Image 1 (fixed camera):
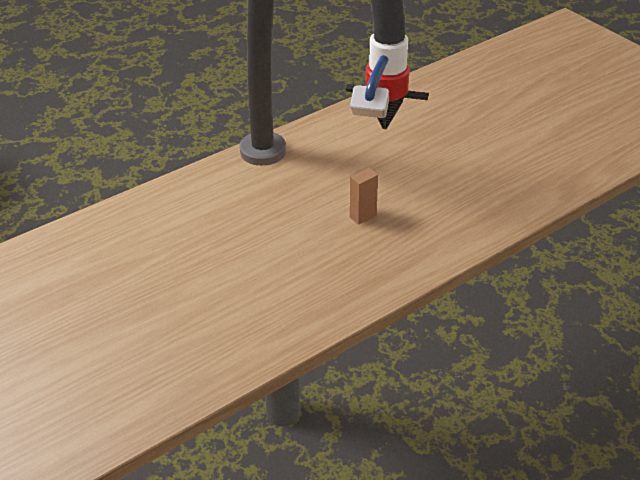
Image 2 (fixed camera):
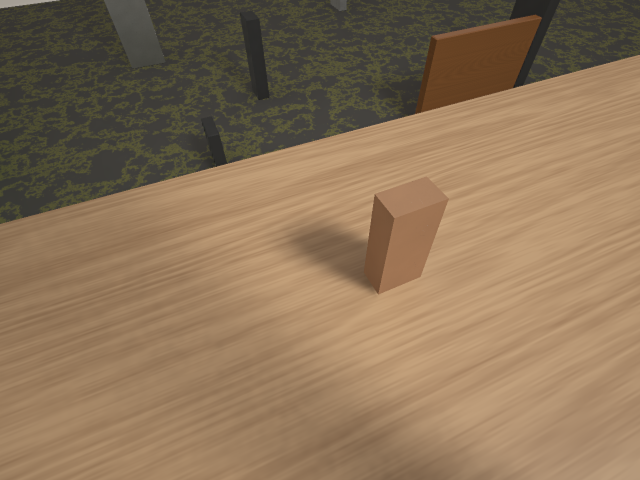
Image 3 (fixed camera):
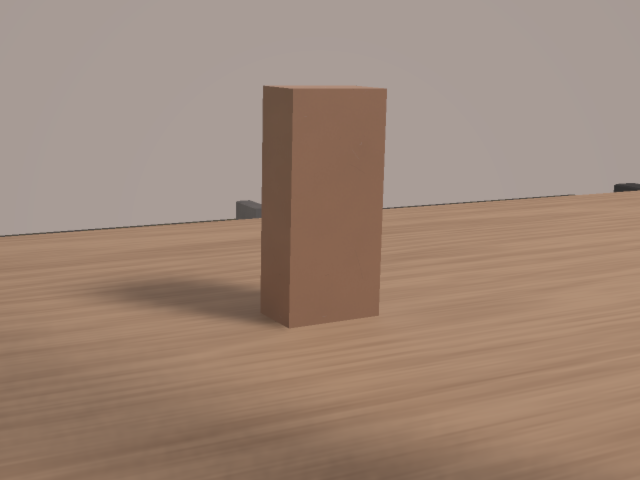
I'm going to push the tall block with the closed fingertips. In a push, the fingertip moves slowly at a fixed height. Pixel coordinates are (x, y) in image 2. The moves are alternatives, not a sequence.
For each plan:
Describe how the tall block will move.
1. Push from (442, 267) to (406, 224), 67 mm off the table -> It starts to tip over.
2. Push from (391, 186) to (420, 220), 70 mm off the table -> It starts to tip over.
